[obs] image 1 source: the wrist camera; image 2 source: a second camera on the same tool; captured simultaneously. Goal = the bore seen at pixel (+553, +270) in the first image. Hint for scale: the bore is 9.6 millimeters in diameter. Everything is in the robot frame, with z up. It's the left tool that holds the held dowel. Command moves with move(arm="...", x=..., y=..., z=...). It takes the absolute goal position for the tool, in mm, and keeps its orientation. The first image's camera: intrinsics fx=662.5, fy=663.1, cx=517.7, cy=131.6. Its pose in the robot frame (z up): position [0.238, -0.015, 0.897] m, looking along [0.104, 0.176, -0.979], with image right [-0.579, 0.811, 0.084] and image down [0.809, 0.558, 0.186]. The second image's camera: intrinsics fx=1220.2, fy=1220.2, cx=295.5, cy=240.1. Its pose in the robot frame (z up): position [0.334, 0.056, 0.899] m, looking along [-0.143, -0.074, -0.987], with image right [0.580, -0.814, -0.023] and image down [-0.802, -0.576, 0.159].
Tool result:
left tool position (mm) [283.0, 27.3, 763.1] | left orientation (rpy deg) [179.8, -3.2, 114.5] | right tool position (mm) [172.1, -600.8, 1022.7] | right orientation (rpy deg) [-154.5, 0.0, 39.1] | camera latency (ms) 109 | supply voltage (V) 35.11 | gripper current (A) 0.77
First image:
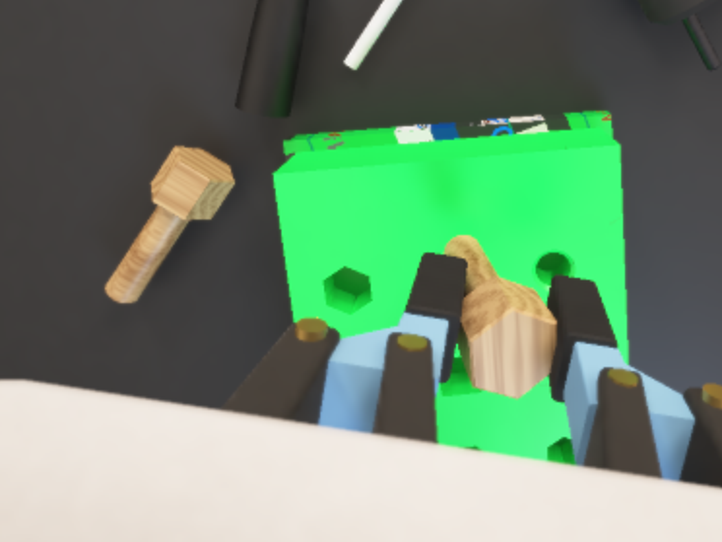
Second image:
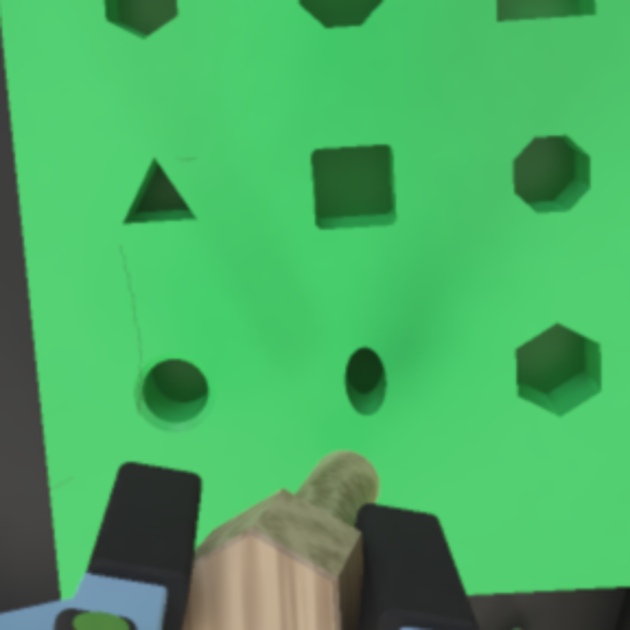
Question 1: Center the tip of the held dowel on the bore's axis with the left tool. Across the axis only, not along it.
move(arm="left", x=276.7, y=53.0, z=763.1)
